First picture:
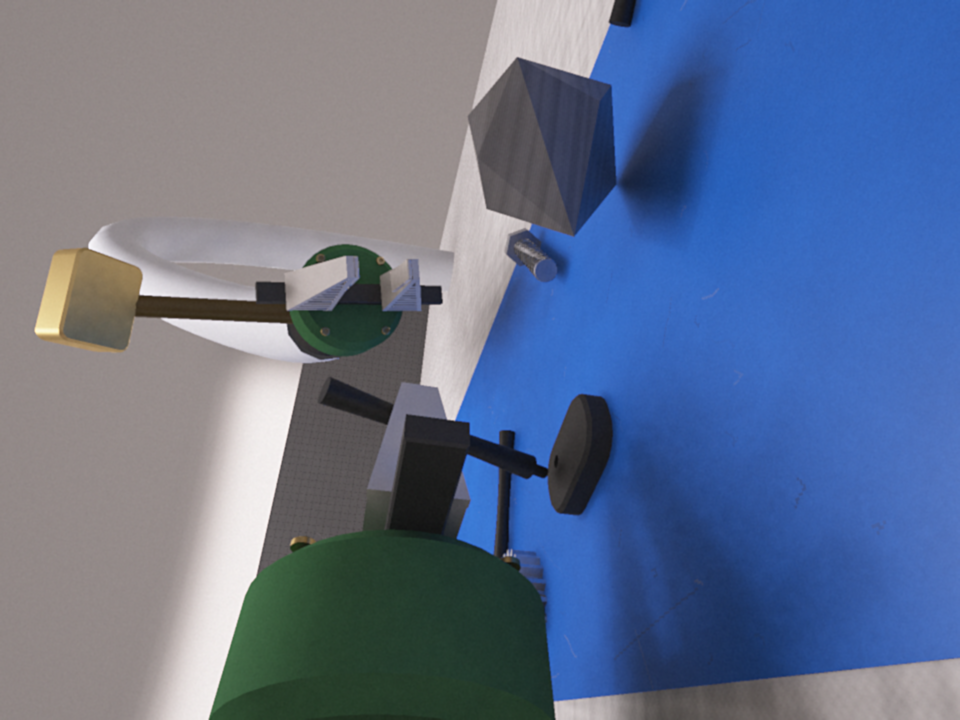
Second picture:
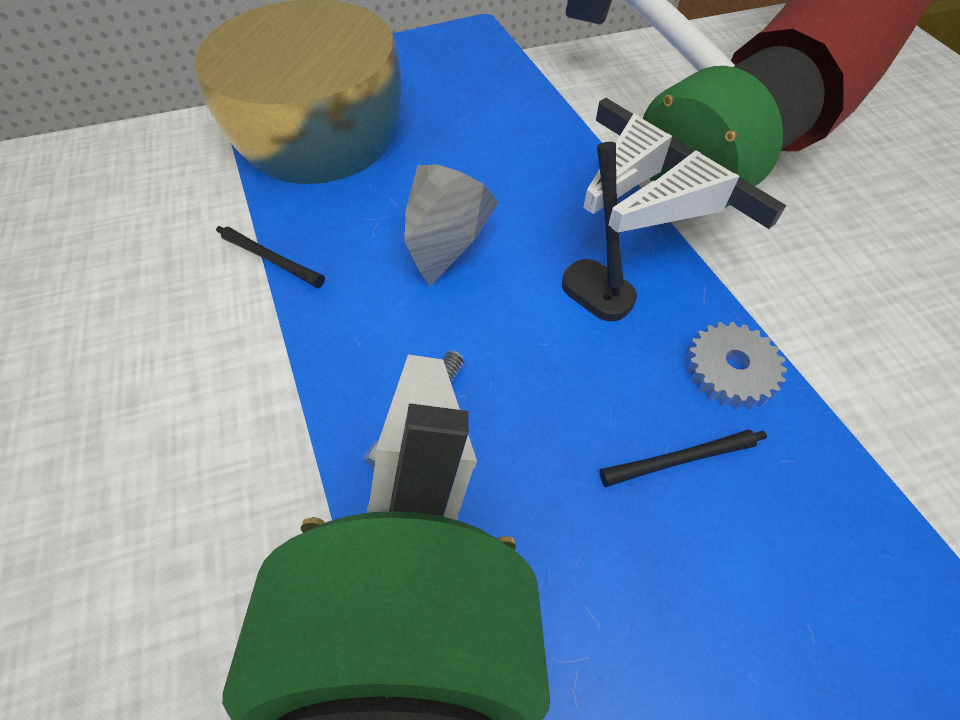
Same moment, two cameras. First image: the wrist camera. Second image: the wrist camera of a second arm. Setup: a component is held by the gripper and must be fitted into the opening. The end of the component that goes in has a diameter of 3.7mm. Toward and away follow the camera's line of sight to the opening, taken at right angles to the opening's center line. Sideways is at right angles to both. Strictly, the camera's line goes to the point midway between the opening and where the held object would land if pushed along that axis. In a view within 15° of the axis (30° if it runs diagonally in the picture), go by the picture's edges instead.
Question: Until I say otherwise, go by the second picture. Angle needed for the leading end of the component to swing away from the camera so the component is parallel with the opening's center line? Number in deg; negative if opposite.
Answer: 13

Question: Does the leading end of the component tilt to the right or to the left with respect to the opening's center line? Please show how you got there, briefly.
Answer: Leading end at [616, 294]
50 mm back along its center line: [610, 199]
If it were straight, that would be at [640, 218]
The difference has a component of 34.8 px to the left
At about 2.38 px/mm, that's 34.8 / 2.38 = 14.6 mm
Its back end leans asin(14.6 / 50) = 17° that way, so its leading end points to the right
Answer: Right
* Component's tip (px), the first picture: [544, 473]
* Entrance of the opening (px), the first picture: [556, 461]
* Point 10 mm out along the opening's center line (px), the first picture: [525, 457]
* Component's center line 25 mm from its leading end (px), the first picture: [478, 448]
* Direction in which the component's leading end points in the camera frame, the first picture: [0.83, 0.38, 0.40]
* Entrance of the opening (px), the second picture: [606, 297]
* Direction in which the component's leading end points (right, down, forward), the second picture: [0.21, 0.76, 0.61]
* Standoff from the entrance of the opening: 3.1 mm
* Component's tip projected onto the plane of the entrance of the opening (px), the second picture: [615, 298]
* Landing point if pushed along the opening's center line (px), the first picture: [554, 474]

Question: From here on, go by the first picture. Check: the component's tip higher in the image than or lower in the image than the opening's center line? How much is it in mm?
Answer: Lower, 4.1 mm
